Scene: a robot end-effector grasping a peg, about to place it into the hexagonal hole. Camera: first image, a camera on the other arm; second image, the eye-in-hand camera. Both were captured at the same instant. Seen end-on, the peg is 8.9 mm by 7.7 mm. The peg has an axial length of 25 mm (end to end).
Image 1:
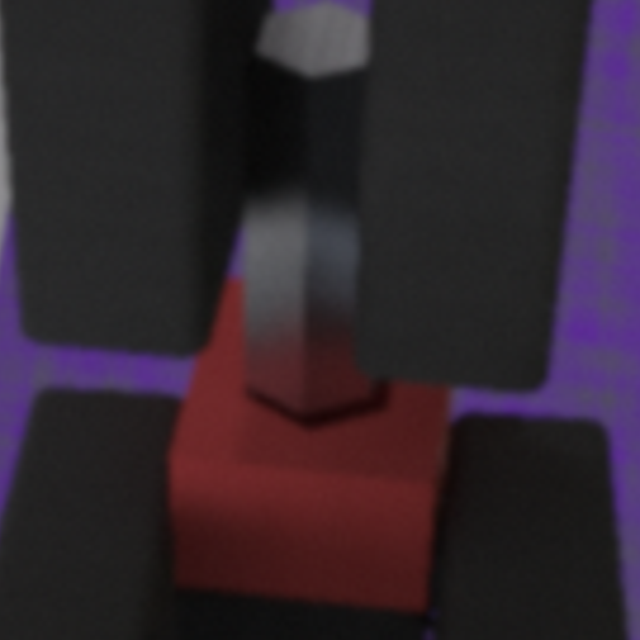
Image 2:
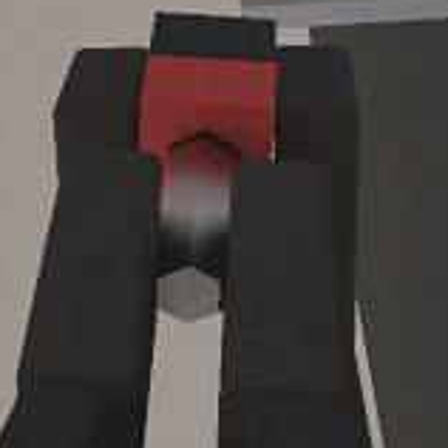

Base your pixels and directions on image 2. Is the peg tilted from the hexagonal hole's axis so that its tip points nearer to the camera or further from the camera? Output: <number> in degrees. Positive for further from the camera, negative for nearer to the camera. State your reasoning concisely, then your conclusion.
If it were straight, the peg would be seen about 33° from end-on
It's seen about 33° from end-on
Its tail end leans 33 - 33 = 0°
=> 0
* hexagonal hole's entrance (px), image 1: [320, 374]
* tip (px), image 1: [311, 373]
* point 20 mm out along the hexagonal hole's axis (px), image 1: [329, 109]
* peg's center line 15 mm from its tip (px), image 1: [316, 178]
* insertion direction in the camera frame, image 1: [-0.10, 0.69, 0.71]
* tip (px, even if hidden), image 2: [199, 166]
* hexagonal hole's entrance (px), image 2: [204, 165]
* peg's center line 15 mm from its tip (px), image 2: [193, 240]
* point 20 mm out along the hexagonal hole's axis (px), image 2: [196, 267]
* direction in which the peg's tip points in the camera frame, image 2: [-0.05, -0.58, 0.81]
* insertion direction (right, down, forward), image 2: [-0.06, -0.58, 0.81]
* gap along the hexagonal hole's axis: 0.2 mm
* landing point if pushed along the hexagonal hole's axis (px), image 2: [199, 166]
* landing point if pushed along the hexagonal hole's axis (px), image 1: [311, 374]
